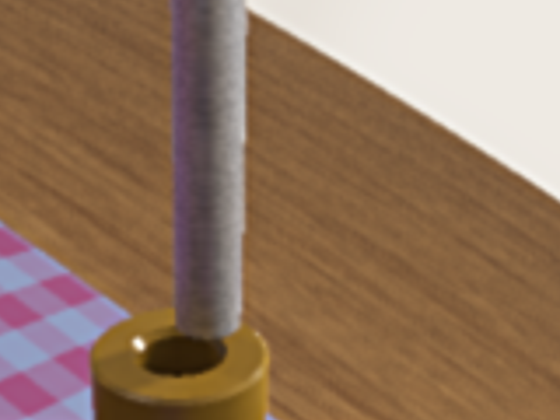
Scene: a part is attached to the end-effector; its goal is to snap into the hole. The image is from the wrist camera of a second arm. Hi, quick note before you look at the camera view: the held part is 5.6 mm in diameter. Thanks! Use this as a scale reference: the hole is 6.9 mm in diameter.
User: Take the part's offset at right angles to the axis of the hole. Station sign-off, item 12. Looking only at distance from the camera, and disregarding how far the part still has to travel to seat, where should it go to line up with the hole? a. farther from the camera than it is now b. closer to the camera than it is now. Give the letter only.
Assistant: b
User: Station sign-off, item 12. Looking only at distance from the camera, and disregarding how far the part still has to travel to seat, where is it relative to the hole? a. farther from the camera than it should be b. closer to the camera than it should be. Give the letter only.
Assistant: a
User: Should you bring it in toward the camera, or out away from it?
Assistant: In toward the camera
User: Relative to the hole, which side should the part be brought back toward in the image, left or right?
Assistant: Left
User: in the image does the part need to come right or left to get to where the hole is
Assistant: left
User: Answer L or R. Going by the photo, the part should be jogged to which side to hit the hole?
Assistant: L
